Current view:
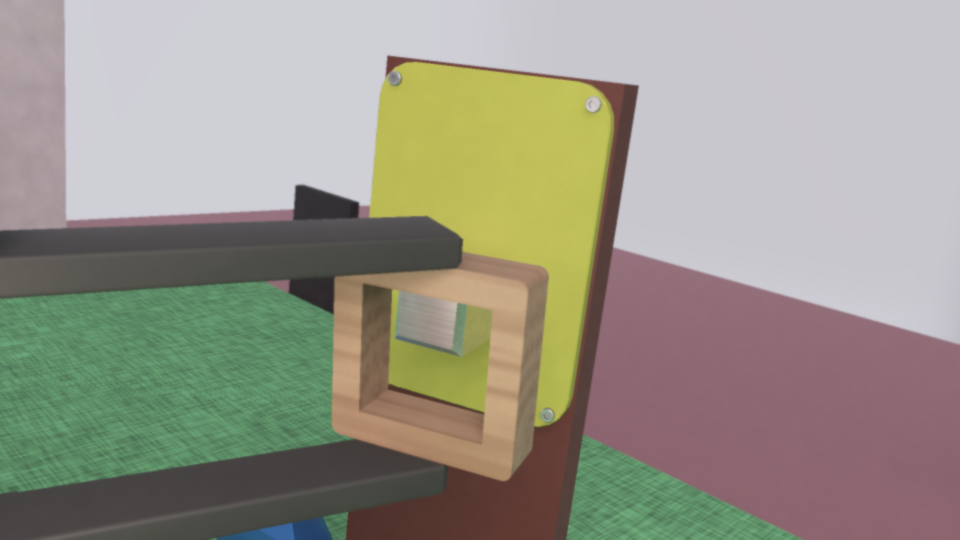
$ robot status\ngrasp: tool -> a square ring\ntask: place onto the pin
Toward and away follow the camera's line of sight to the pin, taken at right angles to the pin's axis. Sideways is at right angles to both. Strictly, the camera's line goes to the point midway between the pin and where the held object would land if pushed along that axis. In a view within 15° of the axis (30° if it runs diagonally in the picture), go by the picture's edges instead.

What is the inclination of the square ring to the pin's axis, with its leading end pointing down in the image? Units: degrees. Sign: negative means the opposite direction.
-3

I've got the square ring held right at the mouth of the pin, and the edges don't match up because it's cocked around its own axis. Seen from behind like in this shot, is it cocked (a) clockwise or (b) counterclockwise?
b

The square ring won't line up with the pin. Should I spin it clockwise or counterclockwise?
Spin it 2° clockwise.

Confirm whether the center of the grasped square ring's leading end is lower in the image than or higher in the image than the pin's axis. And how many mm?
Lower, 9.3 mm

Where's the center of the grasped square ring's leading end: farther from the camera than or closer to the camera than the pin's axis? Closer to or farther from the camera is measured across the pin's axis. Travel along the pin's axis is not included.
Closer
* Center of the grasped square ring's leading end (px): (448, 343)
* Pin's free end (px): (427, 313)
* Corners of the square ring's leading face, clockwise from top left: (367, 234), (550, 267), (531, 455), (361, 409)
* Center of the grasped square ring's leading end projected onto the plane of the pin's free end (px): (473, 329)
